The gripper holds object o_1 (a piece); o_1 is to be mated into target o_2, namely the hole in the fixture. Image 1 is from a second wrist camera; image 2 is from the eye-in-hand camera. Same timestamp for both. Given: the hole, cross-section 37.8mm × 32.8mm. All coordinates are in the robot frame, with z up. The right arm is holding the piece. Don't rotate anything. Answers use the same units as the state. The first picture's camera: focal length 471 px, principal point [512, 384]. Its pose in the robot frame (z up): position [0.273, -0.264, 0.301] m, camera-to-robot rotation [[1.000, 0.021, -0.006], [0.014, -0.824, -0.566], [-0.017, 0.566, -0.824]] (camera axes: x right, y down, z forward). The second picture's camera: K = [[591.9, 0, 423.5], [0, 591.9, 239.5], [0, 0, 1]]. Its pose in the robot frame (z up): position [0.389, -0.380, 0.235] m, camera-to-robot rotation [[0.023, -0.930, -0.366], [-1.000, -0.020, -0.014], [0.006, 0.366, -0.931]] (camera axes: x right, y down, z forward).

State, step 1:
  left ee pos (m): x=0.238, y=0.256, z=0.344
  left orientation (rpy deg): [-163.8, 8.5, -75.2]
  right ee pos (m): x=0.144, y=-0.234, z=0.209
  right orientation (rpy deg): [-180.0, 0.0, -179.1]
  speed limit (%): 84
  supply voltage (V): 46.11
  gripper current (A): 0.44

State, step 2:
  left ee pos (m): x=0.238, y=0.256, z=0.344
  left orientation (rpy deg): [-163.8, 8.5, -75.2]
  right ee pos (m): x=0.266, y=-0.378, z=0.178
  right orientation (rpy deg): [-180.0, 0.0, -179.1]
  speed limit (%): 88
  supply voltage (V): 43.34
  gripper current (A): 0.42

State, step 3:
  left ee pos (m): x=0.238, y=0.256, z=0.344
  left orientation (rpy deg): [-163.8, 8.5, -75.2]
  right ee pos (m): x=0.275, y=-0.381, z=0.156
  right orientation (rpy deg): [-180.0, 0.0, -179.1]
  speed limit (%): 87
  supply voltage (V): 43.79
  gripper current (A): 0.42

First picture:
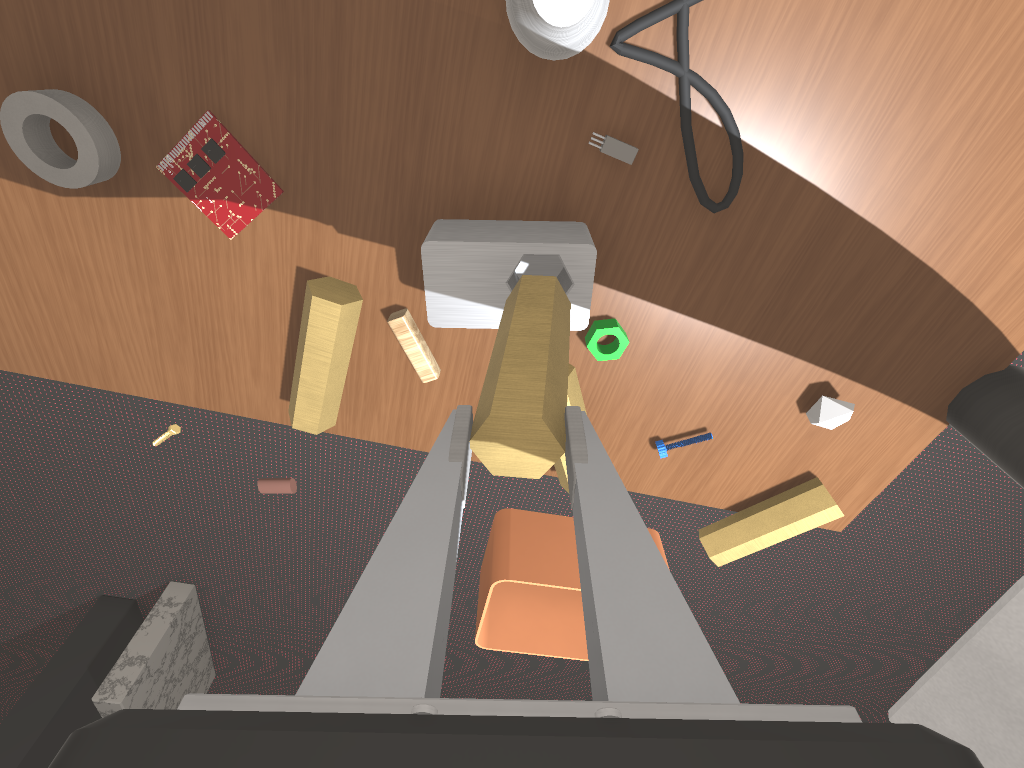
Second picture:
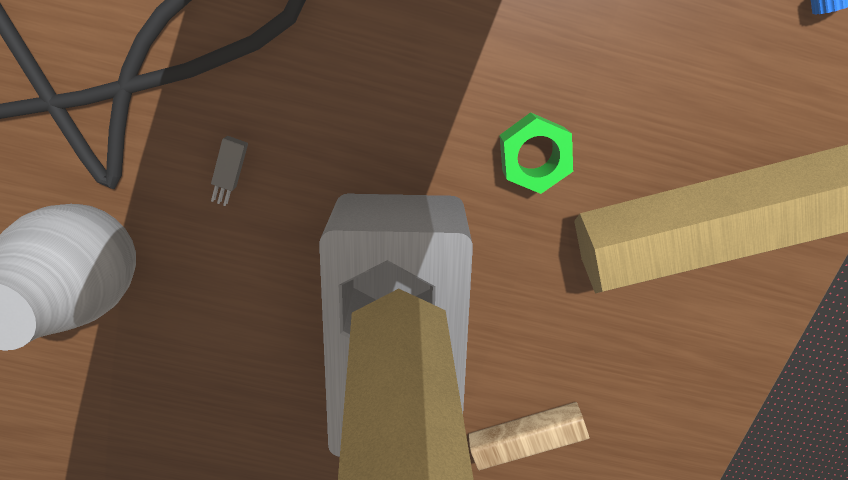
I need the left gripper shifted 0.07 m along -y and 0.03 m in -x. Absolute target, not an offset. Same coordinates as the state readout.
x=0.208, y=0.186, z=0.344
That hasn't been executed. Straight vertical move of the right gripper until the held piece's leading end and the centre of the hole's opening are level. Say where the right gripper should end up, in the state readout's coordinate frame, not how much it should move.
x=0.275, y=-0.381, z=0.142
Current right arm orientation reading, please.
[-180.0, 0.0, -179.1]
